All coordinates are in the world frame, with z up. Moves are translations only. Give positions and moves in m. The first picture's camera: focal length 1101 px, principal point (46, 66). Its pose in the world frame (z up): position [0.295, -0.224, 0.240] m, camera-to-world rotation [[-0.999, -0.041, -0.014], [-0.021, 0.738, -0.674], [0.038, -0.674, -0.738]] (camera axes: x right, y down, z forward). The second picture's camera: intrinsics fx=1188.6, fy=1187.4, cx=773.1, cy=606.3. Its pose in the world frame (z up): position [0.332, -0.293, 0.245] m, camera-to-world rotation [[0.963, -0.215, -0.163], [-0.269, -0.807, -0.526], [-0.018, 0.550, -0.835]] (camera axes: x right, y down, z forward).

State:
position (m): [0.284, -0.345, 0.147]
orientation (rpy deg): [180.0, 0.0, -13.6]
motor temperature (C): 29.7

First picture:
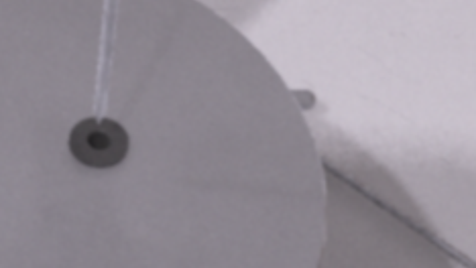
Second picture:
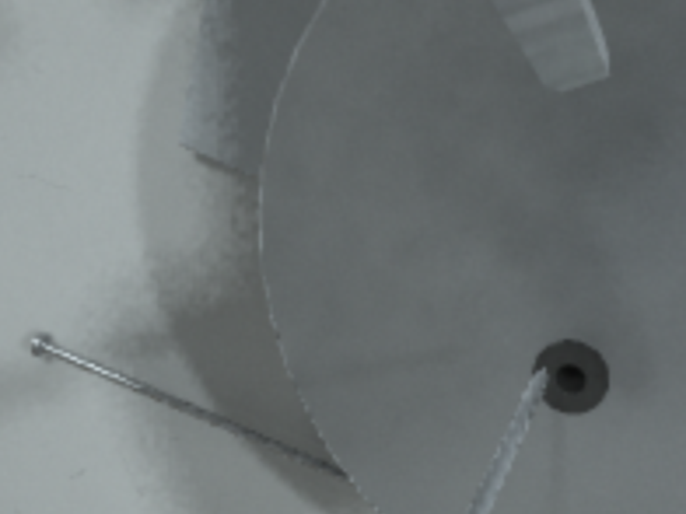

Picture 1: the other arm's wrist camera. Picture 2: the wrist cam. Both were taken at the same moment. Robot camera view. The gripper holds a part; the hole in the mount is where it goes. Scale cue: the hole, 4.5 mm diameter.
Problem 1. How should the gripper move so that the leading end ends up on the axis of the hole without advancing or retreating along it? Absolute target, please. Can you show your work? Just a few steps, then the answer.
Now at [0.284, -0.345, 0.147]
Move by [-0.001, -0.007, 0.000]
x: 0.284 - 0.001 = 0.283
y: -0.345 - 0.007 = -0.352
z: 0.147 + 0.000 = 0.147
Answer: [0.283, -0.352, 0.147]
